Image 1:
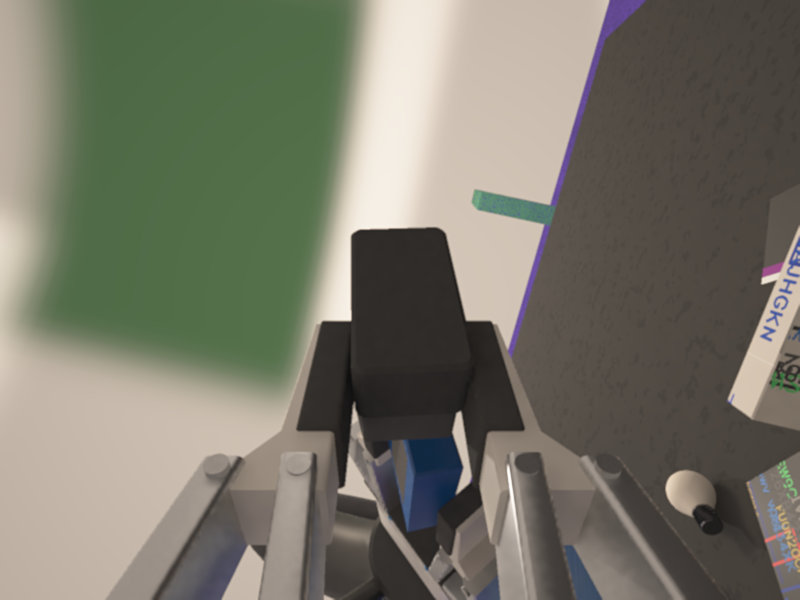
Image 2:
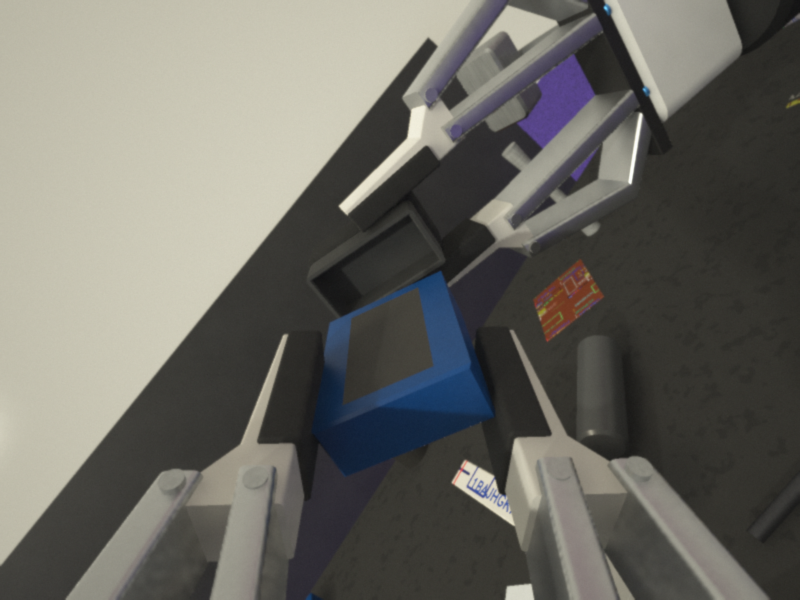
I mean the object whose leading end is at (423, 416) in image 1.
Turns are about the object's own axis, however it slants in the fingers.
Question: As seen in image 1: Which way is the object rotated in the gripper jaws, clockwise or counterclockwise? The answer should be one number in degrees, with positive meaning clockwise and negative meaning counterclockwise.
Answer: 26
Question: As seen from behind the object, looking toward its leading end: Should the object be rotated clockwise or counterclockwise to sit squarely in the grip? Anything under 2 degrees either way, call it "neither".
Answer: Clockwise
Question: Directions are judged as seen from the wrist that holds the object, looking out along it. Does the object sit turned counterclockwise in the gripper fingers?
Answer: Yes
